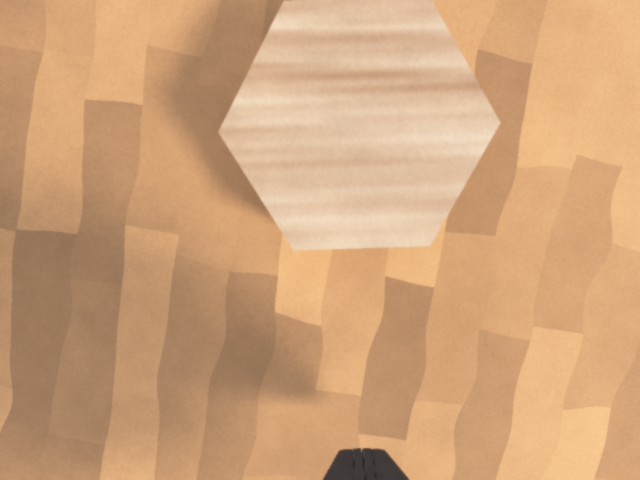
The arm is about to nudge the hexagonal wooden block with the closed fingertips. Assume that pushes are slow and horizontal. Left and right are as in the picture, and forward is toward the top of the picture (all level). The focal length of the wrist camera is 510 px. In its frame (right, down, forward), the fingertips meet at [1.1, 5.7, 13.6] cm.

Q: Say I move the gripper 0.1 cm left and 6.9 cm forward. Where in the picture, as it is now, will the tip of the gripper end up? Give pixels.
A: [361, 196]

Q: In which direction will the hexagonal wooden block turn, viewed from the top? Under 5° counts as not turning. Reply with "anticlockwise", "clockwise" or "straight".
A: straight
